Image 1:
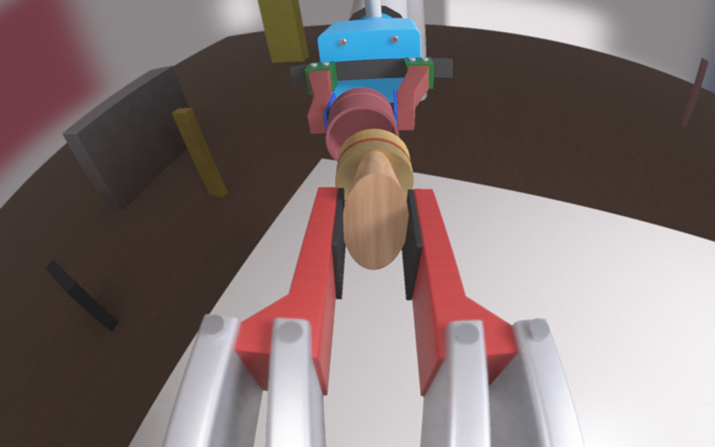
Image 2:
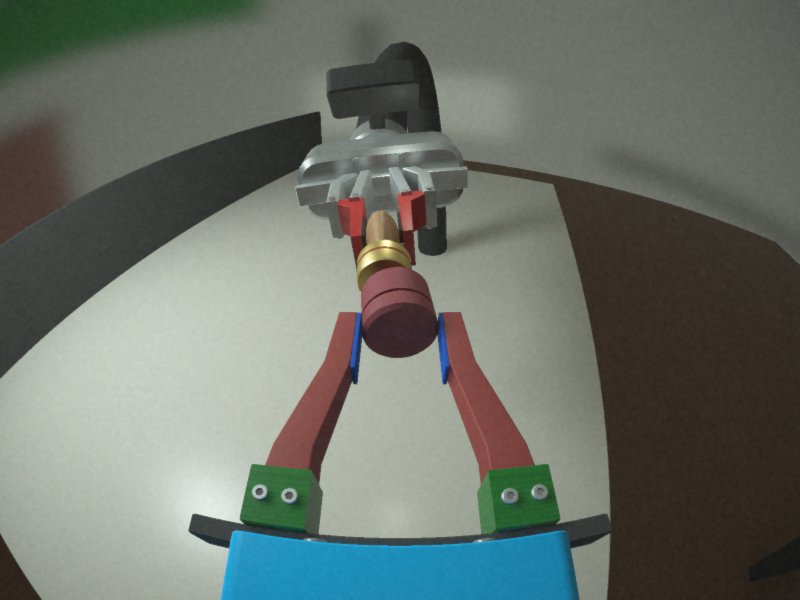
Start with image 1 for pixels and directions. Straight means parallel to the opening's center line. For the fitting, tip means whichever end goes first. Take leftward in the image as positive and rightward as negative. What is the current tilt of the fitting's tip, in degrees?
-3°
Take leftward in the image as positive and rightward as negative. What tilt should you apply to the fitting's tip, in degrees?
3°
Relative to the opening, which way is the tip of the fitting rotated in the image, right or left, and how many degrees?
Right, 3 degrees
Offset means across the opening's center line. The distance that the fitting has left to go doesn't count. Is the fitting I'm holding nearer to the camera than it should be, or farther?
It's farther than it should be.
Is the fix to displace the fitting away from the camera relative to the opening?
No
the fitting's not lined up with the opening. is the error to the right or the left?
to the right
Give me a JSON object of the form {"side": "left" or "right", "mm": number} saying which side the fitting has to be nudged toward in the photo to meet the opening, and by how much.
{"side": "left", "mm": 3.6}
